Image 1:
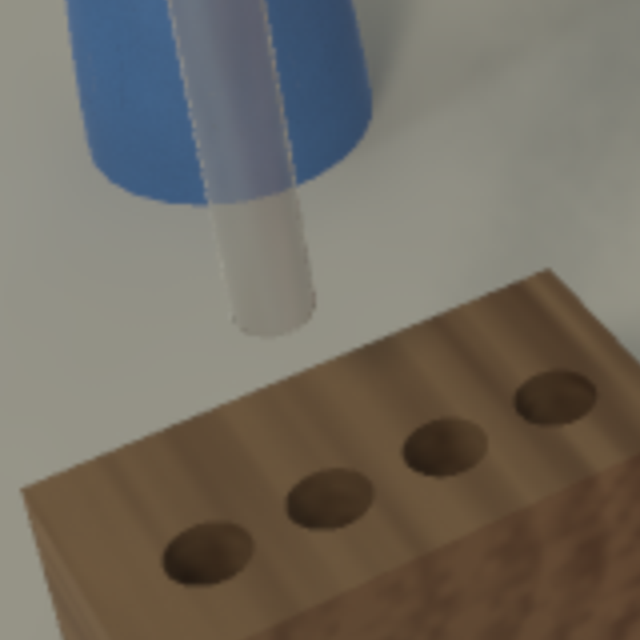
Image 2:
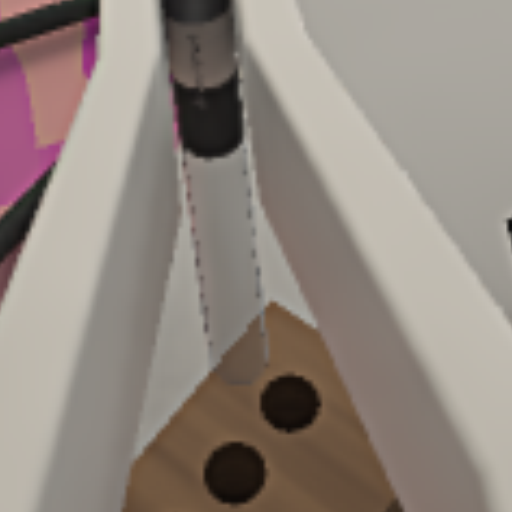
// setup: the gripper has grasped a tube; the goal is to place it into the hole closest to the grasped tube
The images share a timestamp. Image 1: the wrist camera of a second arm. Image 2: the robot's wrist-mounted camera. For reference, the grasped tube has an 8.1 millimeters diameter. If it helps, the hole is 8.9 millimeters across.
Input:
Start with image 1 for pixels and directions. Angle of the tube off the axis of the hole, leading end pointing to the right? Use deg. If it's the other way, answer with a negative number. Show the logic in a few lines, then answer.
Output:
Leading end at (274, 312)
30 mm back along its center line: (226, 53)
If it were straight, that would be at (226, 53)
The difference has a component of 0.0 px to the right
At about 11.71 px/mm, that's 0.0 / 11.71 = 0.0 mm
Its back end leans asin(0.0 / 30) = 0° that way
Answer: 0
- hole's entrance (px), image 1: (329, 499)
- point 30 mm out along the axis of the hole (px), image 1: (288, 269)
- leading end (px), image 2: (239, 360)
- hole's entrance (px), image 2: (234, 472)
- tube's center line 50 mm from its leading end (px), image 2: (205, 82)
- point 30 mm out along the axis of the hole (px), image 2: (216, 330)
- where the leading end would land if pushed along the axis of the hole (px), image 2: (252, 473)
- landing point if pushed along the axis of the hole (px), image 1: (307, 493)

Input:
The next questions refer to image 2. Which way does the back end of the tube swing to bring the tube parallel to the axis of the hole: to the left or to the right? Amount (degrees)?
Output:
0°
